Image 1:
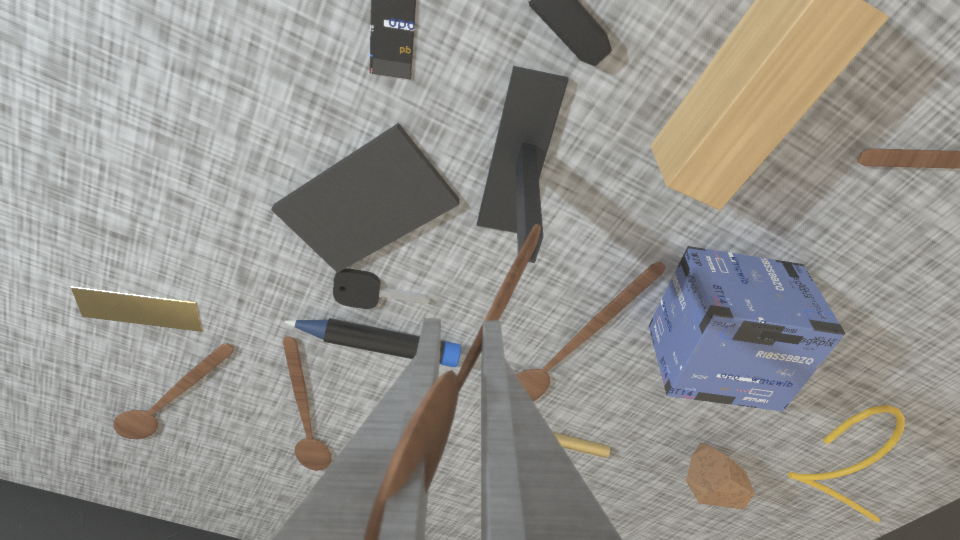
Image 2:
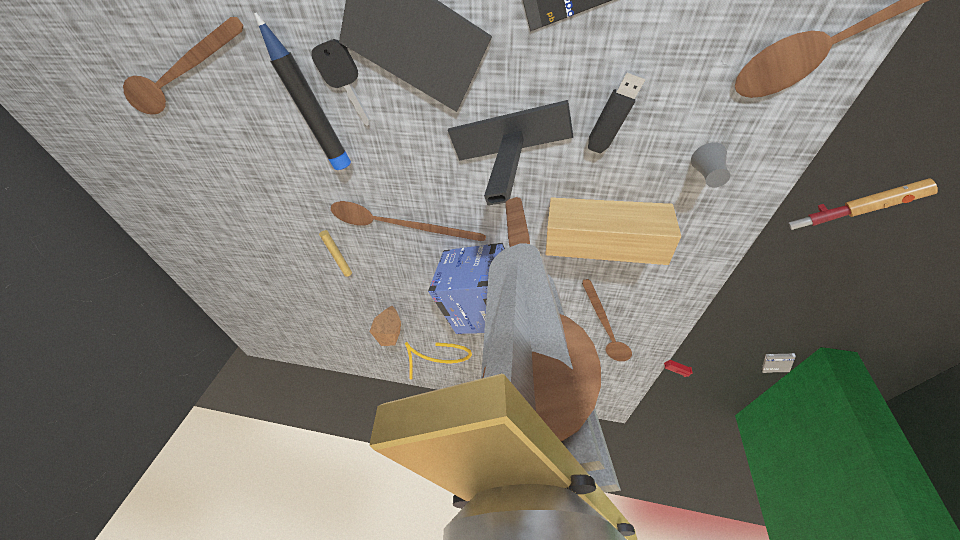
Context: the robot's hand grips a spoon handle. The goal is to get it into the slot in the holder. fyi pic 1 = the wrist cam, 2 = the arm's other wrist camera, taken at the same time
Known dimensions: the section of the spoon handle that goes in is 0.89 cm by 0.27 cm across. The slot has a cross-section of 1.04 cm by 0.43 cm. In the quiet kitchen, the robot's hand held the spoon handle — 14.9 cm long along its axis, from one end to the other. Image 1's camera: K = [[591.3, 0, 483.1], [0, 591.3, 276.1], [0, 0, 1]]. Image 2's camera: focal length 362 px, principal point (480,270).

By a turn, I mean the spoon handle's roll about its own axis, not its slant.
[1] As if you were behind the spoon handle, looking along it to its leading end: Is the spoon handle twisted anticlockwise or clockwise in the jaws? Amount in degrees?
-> 8 degrees clockwise

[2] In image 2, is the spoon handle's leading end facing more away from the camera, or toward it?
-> away

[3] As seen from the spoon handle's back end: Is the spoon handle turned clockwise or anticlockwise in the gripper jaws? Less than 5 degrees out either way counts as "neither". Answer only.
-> clockwise

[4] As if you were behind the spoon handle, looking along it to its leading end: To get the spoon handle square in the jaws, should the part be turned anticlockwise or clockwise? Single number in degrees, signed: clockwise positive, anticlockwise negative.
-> -8
